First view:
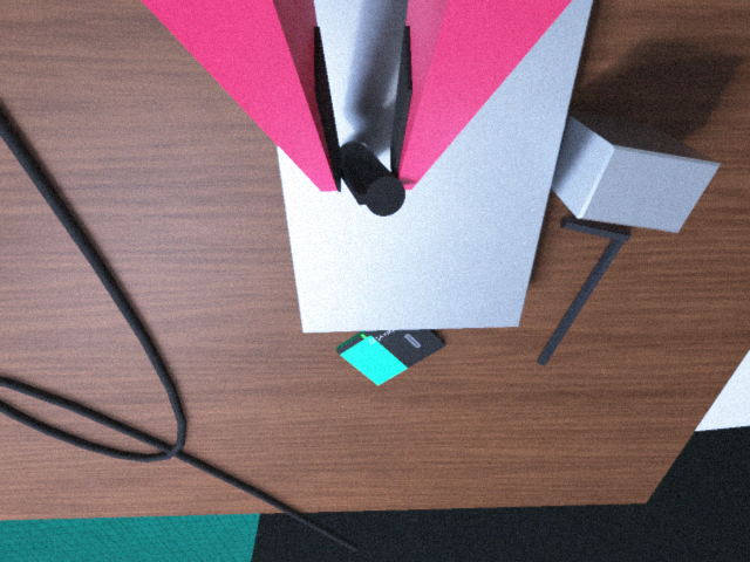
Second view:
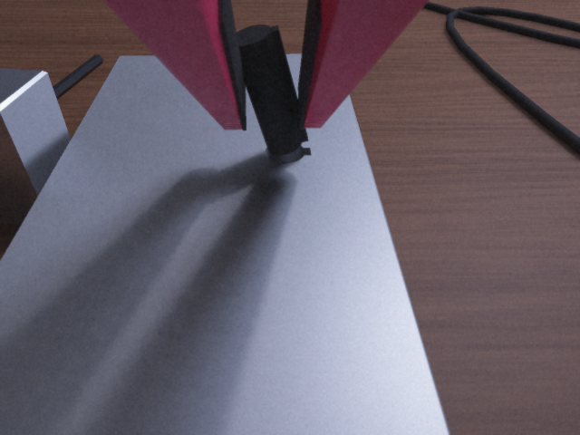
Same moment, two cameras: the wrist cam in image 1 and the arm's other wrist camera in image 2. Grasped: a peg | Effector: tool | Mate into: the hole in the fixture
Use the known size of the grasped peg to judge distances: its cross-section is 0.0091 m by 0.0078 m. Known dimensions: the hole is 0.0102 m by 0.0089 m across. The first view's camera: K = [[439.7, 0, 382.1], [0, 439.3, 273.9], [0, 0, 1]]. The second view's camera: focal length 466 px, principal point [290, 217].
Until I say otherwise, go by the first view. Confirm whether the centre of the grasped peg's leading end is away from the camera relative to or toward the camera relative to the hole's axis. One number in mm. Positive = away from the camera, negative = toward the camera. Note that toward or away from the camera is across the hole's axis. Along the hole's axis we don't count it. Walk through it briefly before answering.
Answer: The first view: tip at [354, 159], hole at [354, 159]
The second view: tip at [284, 143], hole at [285, 151]
Let g be the gap along the axis, d the offset away from the first view's camera, and s the offset to the right in the first view
s ≈ 0.0 mm
In the first view it looks 0.1 mm out along the axis: 0.34 g + 0.94 d = 0.1
In the second view it looks 1.7 mm out along the axis: 0.84 g + 0.55 d + 0.03 s = 1.7
Solving: g = 2.6 mm, d = -0.8 mm
Answer: -0.8

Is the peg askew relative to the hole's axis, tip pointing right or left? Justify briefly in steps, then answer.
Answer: Tip at [354, 159]
20 mm back along its center line: [378, 188]
If it were straight, that would be at [353, 195]
The difference has a component of 25.2 px right
At about 5.13 px/mm, that's 25.2 / 5.13 = 4.9 mm
Its rear end leans asin(4.9 / 20) = 14° that way, so its tip points left
Answer: left

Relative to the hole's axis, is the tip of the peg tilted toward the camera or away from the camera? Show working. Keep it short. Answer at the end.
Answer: Tip at [354, 159]
20 mm back along its center line: [378, 188]
If it were straight, that would be at [353, 195]
The difference has a component of 7.3 px toward the camera
At about 4.76 px/mm, that's 7.3 / 4.76 = 1.5 mm
Its rear end leans asin(1.5 / 20) = 4° that way, so its tip points away from the camera
Answer: away
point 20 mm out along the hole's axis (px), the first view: [353, 194]
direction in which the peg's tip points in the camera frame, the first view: [-0.29, -0.50, 0.82]
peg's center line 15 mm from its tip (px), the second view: [265, 82]
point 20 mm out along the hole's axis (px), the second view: [284, 64]
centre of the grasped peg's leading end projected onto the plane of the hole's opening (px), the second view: [284, 154]
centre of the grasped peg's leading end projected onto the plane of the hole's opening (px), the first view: [354, 155]
